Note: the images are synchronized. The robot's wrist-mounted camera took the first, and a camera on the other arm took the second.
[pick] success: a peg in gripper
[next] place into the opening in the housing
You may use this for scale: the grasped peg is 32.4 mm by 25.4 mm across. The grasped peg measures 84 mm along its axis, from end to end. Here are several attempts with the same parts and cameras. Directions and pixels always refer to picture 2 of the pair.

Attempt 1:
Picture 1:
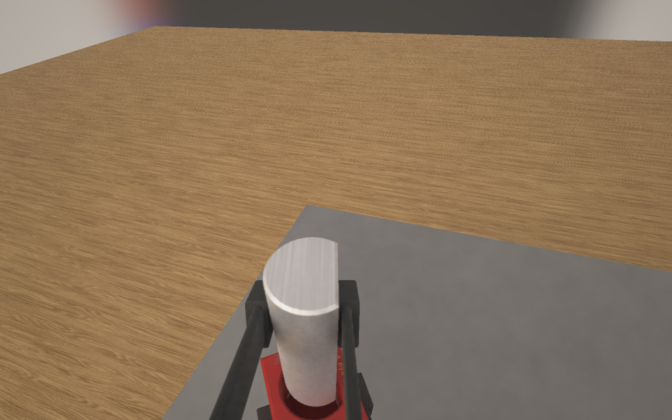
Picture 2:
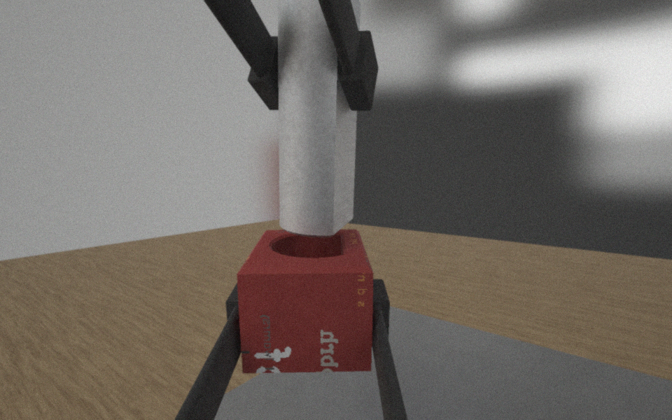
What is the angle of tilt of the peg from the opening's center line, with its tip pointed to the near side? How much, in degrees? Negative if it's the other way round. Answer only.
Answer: -1

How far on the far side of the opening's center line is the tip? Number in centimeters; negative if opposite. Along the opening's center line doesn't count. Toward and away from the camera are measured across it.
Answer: 0.1
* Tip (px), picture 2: [321, 226]
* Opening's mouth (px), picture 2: [315, 242]
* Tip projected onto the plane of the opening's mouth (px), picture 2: [321, 241]
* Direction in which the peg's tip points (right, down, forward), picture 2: [-0.02, 0.98, 0.22]
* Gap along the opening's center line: 0.6 cm

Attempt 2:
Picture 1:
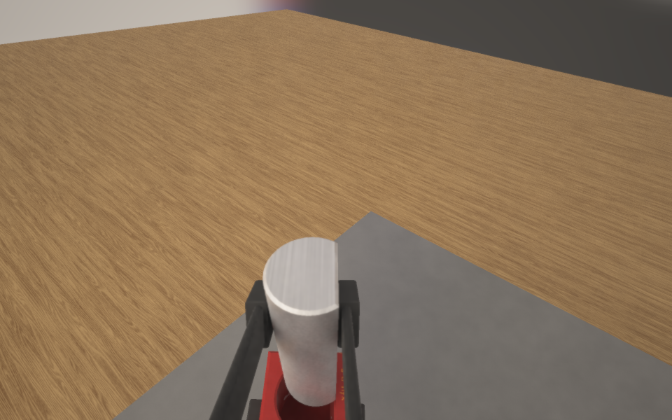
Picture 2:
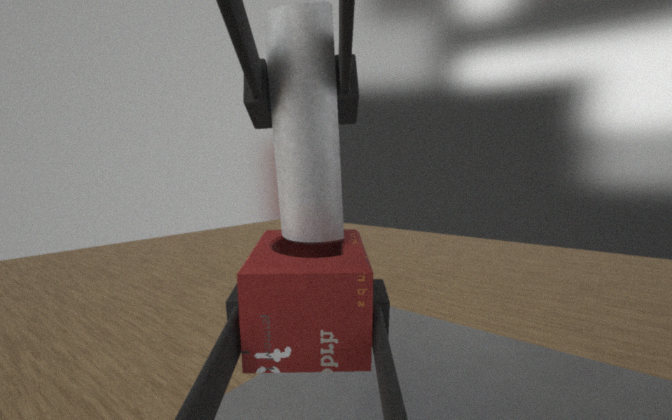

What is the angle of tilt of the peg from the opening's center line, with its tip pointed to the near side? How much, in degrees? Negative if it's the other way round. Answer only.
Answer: -1

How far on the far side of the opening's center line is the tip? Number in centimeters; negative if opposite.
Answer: 1.1
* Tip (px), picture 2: [320, 233]
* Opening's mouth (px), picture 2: [315, 242]
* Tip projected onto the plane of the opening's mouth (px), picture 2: [320, 235]
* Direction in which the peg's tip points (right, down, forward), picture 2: [0.05, 0.98, 0.21]
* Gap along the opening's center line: 0.1 cm

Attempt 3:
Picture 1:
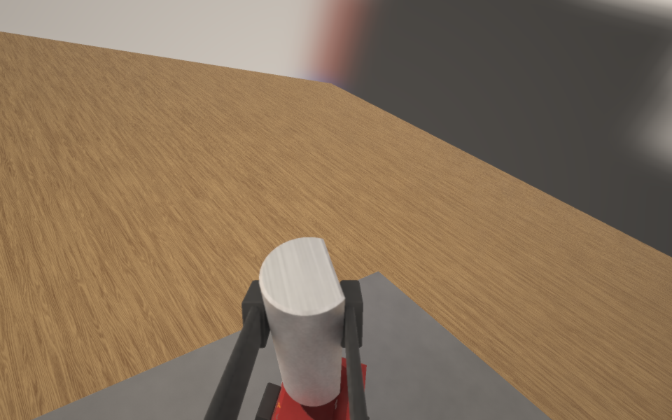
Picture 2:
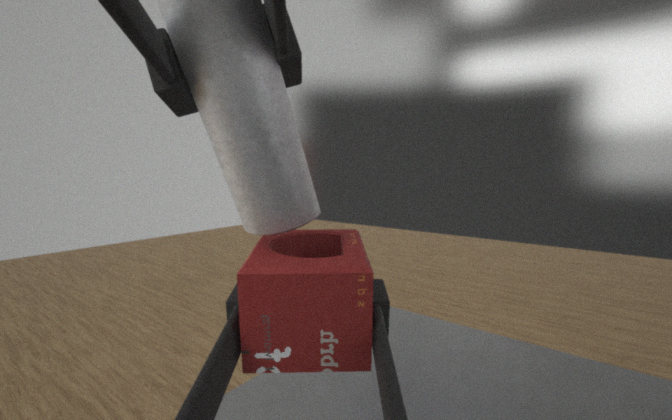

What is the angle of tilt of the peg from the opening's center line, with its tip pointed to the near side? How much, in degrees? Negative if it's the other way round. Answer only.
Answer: -12
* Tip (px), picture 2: [285, 215]
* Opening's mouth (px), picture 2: [315, 242]
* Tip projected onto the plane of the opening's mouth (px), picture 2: [286, 243]
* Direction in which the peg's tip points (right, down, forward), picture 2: [0.23, 0.89, 0.40]
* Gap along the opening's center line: 1.1 cm

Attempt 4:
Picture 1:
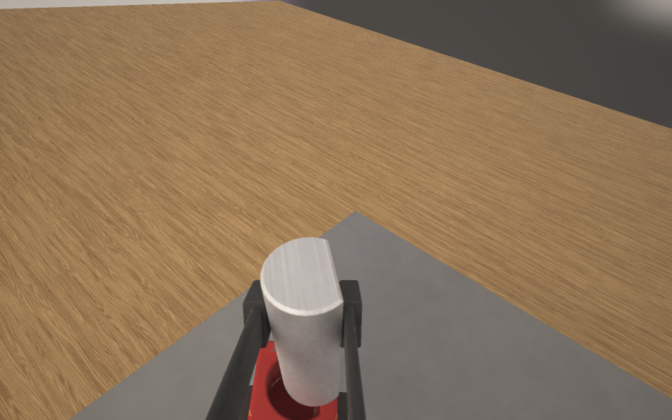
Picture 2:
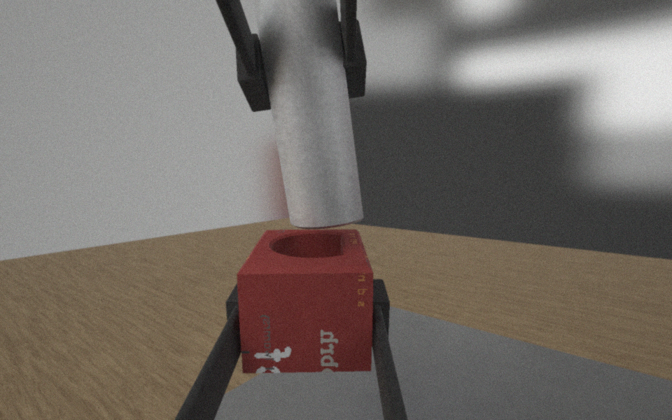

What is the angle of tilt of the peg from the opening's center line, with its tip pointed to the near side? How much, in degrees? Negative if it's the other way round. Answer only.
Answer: 0

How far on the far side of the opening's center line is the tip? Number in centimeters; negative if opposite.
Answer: 0.2
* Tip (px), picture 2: [331, 218]
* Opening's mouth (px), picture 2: [315, 242]
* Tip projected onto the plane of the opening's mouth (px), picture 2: [331, 241]
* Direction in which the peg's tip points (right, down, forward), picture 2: [0.14, 0.97, 0.20]
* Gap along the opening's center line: 0.9 cm

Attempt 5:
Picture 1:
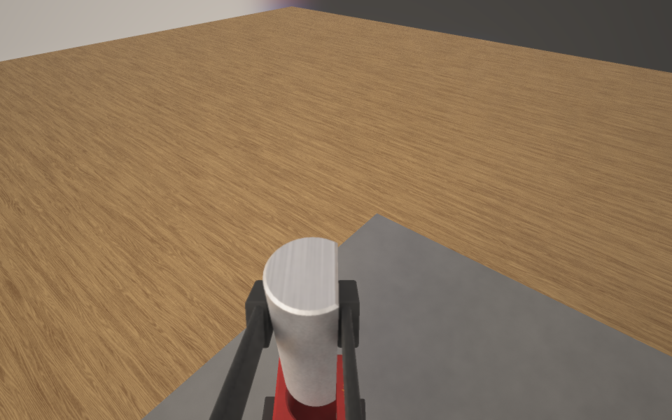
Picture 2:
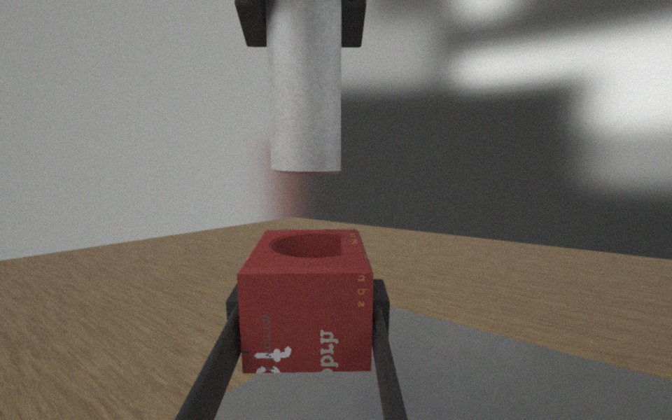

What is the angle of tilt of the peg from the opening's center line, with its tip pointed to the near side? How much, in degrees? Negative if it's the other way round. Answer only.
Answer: 0

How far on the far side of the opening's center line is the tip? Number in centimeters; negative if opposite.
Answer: 0.0
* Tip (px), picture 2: [315, 170]
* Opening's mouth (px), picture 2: [315, 242]
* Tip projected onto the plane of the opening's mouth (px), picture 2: [315, 242]
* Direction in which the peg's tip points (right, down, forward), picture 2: [0.00, 0.98, 0.20]
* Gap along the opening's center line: 2.8 cm

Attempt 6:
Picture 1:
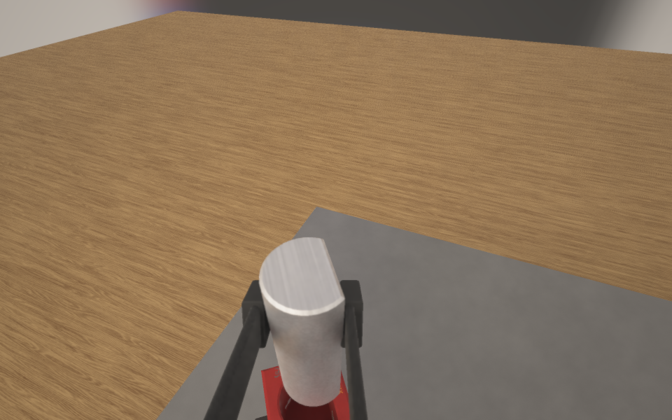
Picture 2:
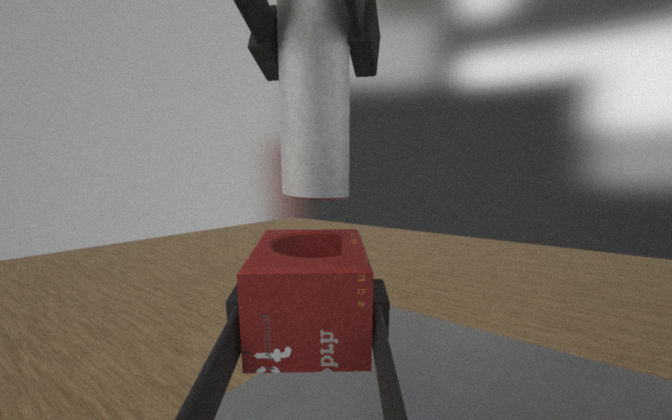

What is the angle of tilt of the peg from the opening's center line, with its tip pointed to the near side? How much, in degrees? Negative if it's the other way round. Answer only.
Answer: 0

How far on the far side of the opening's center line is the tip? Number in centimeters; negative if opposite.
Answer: 0.5
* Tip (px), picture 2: [323, 194]
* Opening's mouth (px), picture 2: [315, 242]
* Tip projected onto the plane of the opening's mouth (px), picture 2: [323, 238]
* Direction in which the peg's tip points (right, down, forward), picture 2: [0.00, 0.98, 0.20]
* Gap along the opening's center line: 1.8 cm
